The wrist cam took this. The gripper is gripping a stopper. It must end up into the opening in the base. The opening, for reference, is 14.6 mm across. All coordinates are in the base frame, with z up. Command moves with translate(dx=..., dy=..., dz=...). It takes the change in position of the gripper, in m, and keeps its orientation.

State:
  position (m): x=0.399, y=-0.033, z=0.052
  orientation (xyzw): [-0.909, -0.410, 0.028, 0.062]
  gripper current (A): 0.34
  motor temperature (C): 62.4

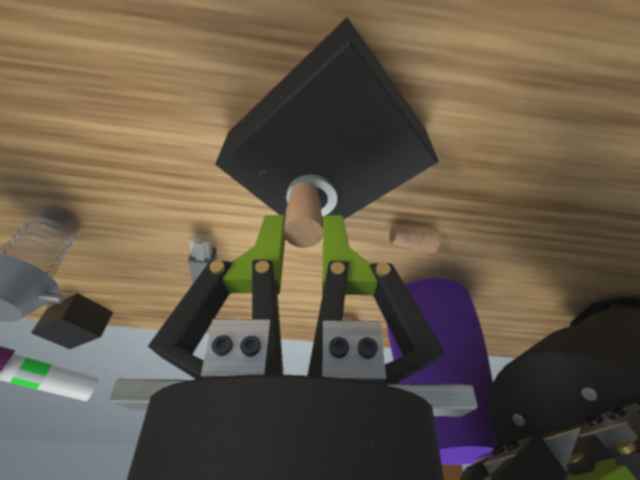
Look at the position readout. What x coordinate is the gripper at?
0.399
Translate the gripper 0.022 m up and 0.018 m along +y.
translate(dx=0.000, dy=0.018, dz=0.022)
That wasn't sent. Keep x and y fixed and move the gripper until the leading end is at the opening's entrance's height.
translate(dx=0.000, dy=0.000, dz=-0.002)
